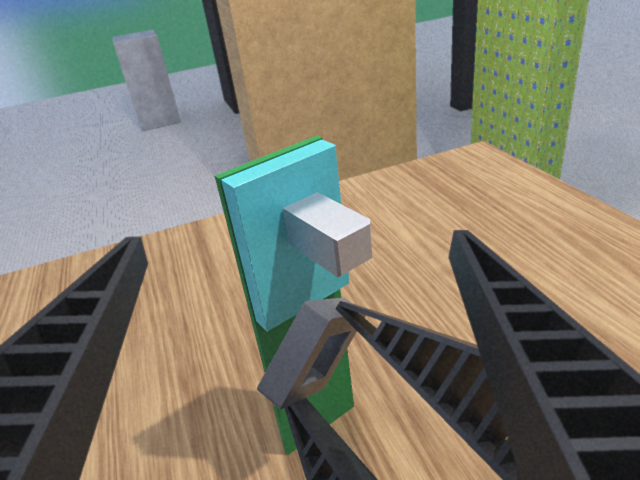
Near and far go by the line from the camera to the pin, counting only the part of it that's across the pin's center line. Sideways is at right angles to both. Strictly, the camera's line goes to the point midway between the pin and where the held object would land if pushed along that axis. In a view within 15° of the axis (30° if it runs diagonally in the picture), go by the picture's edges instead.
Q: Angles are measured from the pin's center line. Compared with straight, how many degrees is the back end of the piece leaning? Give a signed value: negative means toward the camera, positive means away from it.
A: +21°

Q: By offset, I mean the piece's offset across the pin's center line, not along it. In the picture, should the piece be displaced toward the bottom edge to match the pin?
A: No

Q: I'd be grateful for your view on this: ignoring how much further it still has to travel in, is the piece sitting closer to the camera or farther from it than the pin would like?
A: closer

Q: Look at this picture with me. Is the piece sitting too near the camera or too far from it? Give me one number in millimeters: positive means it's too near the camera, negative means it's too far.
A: +16.0 mm

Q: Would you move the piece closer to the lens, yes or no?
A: No
